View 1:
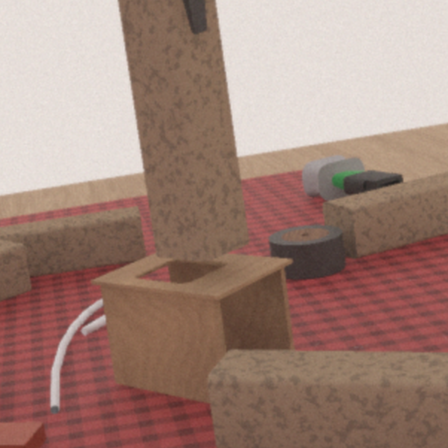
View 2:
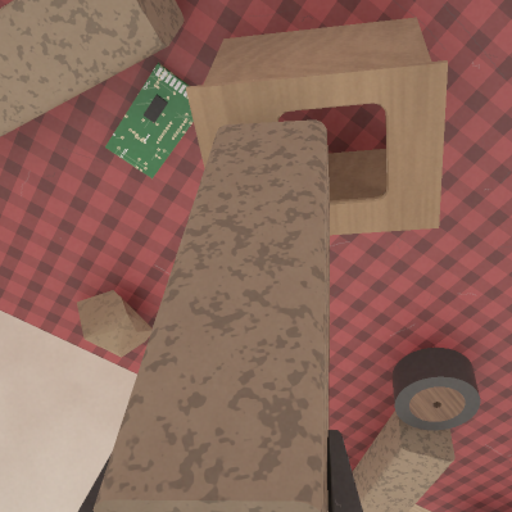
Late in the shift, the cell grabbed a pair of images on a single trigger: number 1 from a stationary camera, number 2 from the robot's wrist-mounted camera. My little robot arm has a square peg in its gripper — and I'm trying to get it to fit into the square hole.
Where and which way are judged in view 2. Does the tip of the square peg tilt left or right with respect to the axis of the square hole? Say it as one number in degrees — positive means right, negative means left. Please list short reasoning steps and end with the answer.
Tip at (275, 173)
50 mm back along its center line: (259, 278)
If it were straight, that would be at (258, 278)
The difference has a component of 1.9 px right
At about 4.28 px/mm, that's 1.9 / 4.28 = 0.4 mm
Its back end leans asin(0.4 / 50) = 0° that way
=> 0
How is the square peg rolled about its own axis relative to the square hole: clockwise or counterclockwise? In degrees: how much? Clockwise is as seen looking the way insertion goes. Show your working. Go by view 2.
Across its tip, its midline runs from (222, 175) to (328, 170)
Matched to the square hole, that would run from (223, 177) to (328, 168)
So it's rolled about 2° clockwise
=> clockwise, 2°
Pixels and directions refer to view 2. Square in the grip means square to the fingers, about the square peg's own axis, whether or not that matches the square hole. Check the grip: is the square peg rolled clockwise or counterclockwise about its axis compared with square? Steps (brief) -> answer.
Across its tip, its midline runs from (222, 175) to (328, 170)
Square in the fingers, that would run from (222, 171) to (328, 174)
So it's rolled about 5° counterclockwise
=> counterclockwise
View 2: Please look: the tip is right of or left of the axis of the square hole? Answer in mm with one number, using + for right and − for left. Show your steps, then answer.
Tip at (275, 173), square hole at (334, 158)
Gap along the axis ≈ 11.9 mm
Pushed straight in, it lands at (278, 154)
Its miss has a component of 56.2 px left
Scale that way ≈ 3.21 px/mm
Offset = 56.2 / 3.21 = 17.5 mm
=> -17.5
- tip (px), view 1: (202, 249)
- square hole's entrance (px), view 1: (181, 270)
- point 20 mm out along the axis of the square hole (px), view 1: (174, 228)
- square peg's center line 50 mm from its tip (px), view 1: (186, 138)
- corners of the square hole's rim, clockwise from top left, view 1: (131, 277), (176, 257), (230, 262), (185, 283)
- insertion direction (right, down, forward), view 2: [0.06, -0.66, 0.75]
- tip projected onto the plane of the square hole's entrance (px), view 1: (206, 275)
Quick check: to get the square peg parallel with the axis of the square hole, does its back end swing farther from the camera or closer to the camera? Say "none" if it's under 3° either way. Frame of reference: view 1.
none
